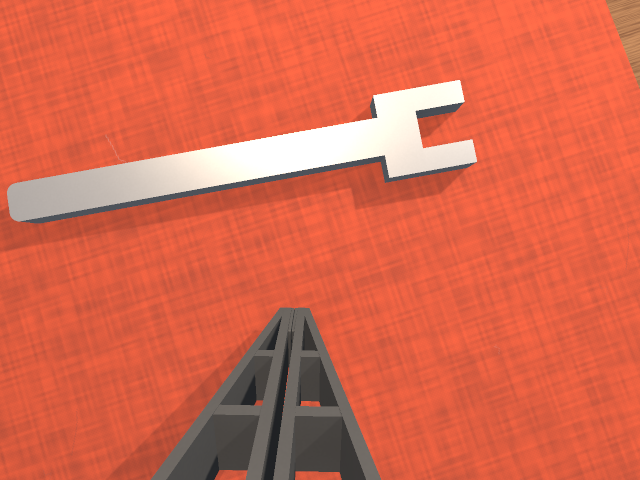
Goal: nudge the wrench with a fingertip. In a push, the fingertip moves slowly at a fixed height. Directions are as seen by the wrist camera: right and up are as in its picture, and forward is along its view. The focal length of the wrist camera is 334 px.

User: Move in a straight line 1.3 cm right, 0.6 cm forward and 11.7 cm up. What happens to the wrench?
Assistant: It slides, and turns counterclockwise by about 30° (seen from above).

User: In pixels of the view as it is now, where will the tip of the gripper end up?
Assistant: (325, 48)

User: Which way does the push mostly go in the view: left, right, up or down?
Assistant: up

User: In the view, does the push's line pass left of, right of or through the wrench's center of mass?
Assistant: Right of it
